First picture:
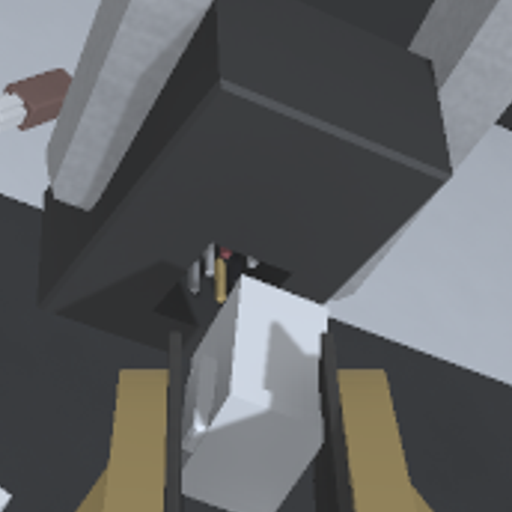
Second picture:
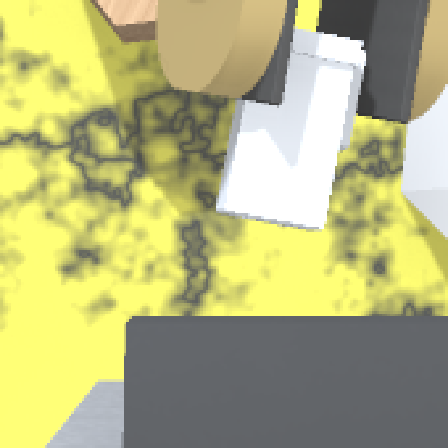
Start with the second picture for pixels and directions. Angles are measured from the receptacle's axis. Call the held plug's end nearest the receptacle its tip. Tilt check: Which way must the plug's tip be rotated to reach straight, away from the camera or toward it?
The tip must be rotated 6° toward the camera.

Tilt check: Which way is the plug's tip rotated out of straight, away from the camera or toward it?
The tip is rotated 6° away from the camera.

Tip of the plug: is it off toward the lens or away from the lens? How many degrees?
Away from the lens, 6°

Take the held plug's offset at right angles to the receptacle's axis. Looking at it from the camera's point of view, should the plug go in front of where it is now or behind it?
behind

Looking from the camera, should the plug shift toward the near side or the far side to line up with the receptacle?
Far side

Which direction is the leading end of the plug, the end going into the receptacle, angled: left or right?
left
